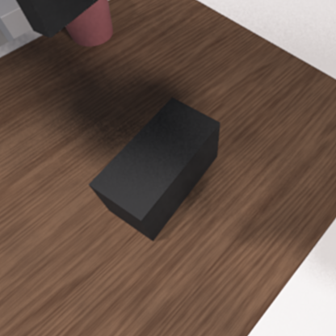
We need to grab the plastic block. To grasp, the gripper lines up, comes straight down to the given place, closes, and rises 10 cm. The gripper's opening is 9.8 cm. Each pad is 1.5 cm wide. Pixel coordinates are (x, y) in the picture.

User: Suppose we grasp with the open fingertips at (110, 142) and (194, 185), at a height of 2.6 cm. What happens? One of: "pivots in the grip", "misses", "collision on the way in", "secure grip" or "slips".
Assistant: secure grip
